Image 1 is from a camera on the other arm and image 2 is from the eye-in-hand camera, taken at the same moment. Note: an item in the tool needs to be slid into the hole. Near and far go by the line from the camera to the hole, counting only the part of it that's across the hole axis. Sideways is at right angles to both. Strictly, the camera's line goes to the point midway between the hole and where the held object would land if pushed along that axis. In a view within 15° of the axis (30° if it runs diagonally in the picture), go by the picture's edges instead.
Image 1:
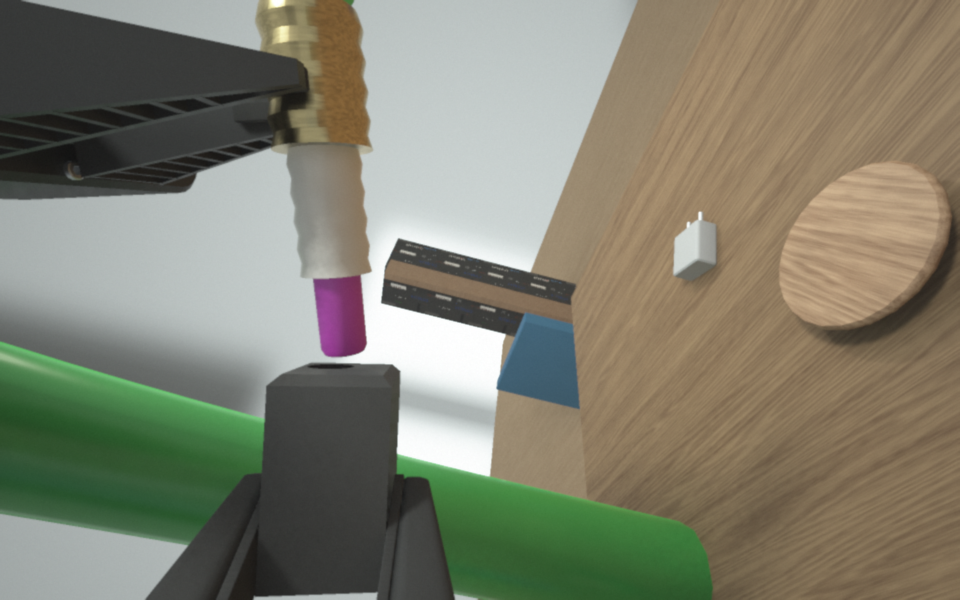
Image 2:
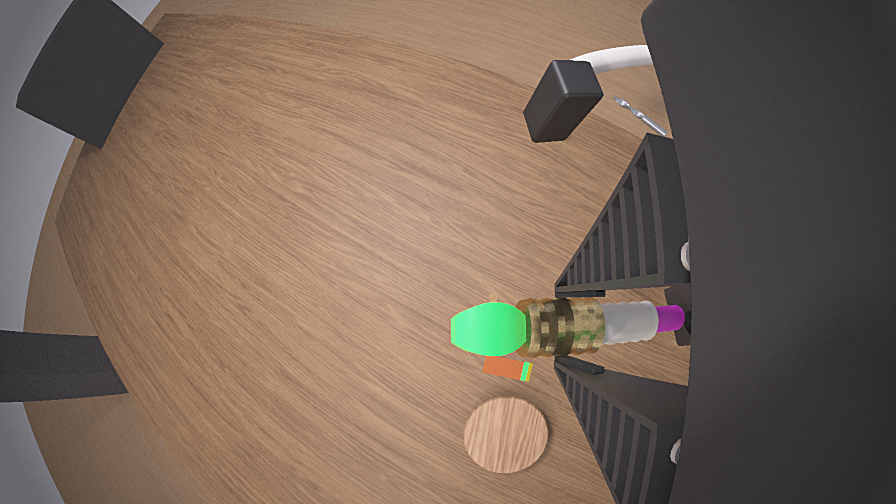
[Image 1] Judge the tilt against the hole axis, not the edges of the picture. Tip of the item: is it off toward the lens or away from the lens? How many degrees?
Away from the lens, 12°
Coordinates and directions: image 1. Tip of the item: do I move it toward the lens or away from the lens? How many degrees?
Toward the lens, 12°
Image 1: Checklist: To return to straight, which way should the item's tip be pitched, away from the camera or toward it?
The tip should be pitched 12° toward the camera.
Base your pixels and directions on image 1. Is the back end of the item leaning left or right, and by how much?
Left, 8°
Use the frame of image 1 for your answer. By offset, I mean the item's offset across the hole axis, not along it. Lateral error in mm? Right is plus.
3 mm
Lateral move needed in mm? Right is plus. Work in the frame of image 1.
-3 mm
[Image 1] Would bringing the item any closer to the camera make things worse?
Yes
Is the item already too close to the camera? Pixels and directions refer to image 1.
Yes
